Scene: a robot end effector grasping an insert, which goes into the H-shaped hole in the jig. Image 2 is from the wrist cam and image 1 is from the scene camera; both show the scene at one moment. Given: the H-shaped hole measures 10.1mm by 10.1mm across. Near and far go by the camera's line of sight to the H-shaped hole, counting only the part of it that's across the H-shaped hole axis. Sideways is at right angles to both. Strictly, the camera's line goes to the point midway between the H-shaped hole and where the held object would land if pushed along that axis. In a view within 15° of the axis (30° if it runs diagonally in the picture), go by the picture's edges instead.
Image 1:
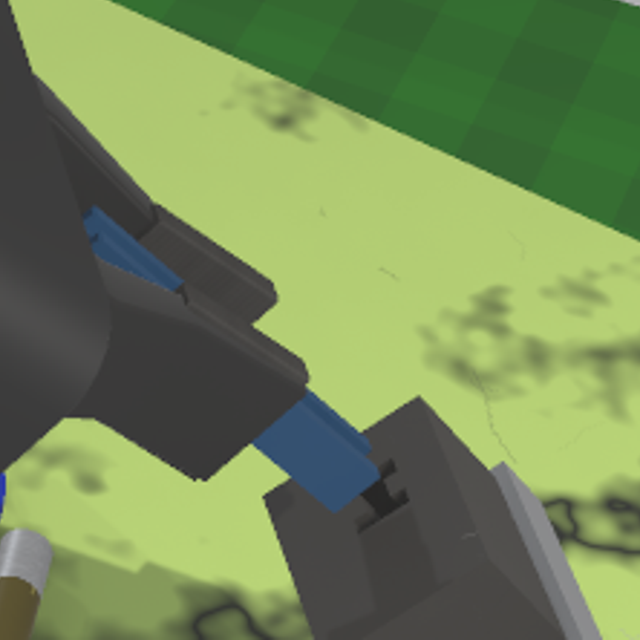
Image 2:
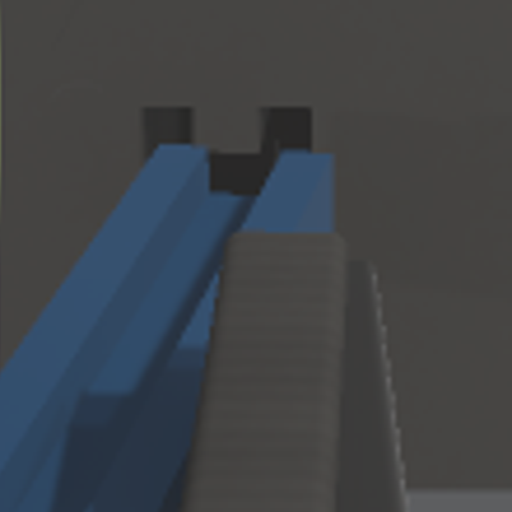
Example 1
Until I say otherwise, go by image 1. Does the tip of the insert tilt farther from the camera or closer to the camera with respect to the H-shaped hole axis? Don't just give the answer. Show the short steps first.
If it were straight, the insert would be seen about 45° from end-on
It's seen about 56° from end-on
Its tail end leans 56 - 45 = 11° farther from the camera, so its tip points closer to the camera
Answer: closer

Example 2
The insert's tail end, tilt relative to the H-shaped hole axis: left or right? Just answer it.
left

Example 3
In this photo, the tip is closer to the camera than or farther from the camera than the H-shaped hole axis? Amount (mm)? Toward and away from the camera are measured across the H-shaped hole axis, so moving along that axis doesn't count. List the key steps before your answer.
Image 1: tip at [353, 478], H-shaped hole at [375, 495]
Image 2: tip at [248, 227], H-shaped hole at [225, 190]
Let g be the gap along the axis, d the offset away from image 1's camera, and s the offset to the right in image 1
s ≈ -0.6 mm
In image 1 it looks 4.3 mm out along the axis: 0.7 g + 0.71 d = 4.3
In image 2 it looks 1.8 mm across the axis (right is positive): -0.85 d - 0.53 s = 1.8
Solving: g = 7.9 mm, d = -1.7 mm
Answer: closer, 1.7 mm

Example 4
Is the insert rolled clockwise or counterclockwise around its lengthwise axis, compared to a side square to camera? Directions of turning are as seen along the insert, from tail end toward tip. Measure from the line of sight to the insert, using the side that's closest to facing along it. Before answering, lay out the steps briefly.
Across its tip, its midline runs from [333, 494] to [373, 461]
Square to the camera, that would run from [336, 499] to [370, 457]
So it's rolled about 20° clockwise
Answer: clockwise
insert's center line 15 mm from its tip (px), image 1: [292, 426]
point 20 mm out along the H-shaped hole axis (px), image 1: [312, 430]
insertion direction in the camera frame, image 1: [0.55, 0.62, 0.56]
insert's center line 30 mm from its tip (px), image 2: [101, 499]
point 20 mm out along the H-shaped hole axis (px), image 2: [195, 290]
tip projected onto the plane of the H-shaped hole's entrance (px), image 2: [256, 191]
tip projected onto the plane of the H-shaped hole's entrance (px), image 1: [378, 503]

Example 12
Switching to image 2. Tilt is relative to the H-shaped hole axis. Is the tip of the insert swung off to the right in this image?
Yes.

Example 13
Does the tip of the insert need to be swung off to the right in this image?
No.

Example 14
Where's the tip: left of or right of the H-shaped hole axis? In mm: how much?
right, 1.9 mm

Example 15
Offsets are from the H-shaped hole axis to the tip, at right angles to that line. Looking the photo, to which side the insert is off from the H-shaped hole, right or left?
Right

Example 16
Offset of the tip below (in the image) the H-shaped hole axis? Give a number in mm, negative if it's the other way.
0.1
